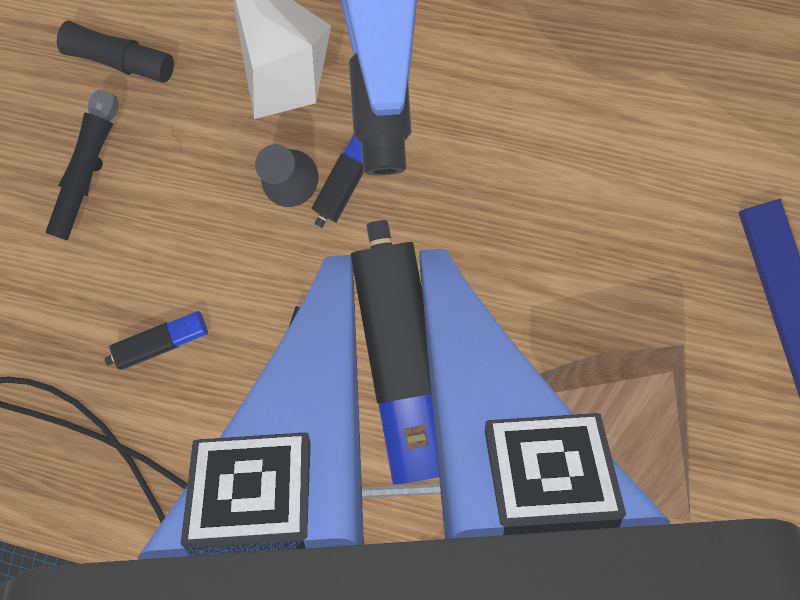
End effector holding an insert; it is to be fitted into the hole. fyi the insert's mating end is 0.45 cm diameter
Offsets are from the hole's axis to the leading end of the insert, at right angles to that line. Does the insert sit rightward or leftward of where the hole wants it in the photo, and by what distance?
Leftward, 2 mm
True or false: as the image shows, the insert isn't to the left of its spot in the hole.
False
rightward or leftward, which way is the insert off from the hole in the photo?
leftward
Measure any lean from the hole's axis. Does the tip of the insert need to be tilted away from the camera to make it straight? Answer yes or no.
no
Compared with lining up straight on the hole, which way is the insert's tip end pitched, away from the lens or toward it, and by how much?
Away from the lens, 3°
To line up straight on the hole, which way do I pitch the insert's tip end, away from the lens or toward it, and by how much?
Toward the lens, 3°
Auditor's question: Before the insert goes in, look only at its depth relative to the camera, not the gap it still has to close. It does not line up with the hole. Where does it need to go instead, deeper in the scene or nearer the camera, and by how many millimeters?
Deeper in the scene, 7 mm
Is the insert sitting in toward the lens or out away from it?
in
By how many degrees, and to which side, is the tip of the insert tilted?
6° to the left
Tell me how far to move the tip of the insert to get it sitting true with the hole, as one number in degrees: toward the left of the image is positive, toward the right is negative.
-6°
